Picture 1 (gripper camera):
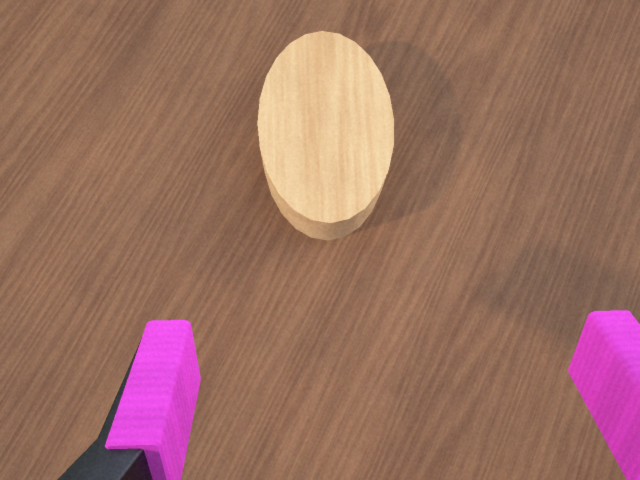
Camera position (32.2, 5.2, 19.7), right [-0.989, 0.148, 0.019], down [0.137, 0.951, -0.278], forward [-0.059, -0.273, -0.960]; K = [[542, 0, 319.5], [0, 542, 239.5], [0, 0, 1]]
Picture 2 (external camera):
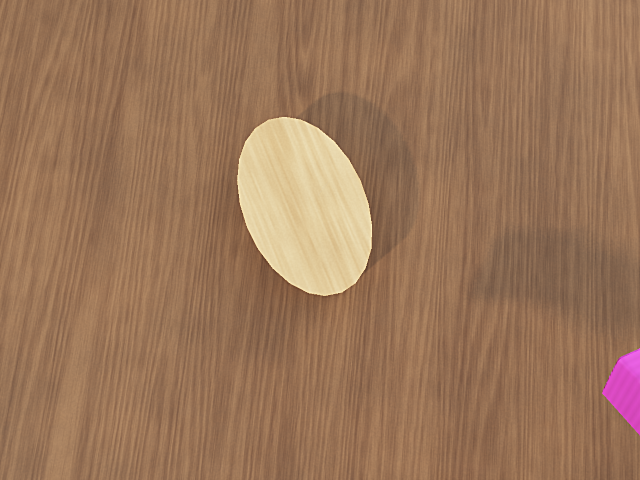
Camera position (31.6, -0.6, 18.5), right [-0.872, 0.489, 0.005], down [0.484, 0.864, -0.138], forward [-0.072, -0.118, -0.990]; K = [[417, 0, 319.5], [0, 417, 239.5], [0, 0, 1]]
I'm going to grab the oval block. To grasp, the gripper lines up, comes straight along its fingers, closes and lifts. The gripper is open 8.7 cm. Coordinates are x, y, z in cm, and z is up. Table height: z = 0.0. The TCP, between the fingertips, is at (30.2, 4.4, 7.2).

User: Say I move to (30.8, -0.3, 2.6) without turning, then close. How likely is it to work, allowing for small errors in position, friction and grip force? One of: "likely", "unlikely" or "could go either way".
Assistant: unlikely
